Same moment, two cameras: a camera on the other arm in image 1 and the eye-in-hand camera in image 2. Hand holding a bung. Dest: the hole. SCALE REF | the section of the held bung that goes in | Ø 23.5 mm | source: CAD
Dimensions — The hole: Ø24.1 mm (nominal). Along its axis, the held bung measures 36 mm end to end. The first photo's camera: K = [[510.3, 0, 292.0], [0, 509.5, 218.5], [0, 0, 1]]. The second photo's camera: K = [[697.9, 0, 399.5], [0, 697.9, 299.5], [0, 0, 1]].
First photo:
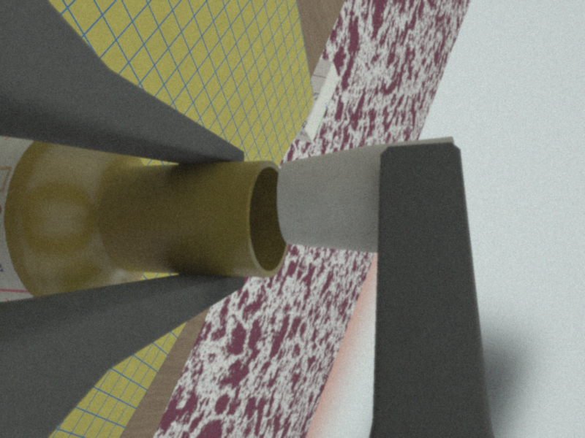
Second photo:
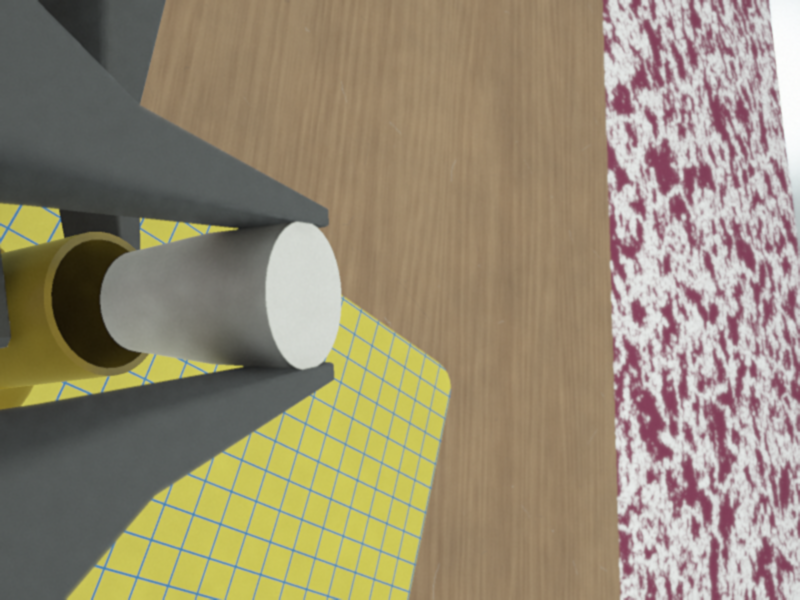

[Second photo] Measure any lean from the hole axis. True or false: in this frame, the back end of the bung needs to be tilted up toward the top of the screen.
True
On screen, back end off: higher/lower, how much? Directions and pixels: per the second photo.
Lower, 6°
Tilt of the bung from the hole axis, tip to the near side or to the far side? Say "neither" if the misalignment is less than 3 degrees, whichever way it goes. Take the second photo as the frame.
neither
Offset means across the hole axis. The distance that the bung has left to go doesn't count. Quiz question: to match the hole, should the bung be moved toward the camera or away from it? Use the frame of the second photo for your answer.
Toward it
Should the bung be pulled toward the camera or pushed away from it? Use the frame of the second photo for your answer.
pulled
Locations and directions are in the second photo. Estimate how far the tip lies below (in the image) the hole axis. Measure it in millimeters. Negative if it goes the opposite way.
0.6
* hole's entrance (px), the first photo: [270, 218]
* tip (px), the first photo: [287, 203]
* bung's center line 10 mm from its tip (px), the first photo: [331, 201]
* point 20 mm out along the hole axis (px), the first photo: [356, 218]
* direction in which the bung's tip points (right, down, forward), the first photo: [-0.97, 0.04, 0.23]
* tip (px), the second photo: [139, 301]
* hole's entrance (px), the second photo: [107, 303]
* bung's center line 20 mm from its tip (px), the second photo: [227, 298]
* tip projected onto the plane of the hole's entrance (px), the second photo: [123, 304]
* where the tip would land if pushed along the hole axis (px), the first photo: [271, 203]
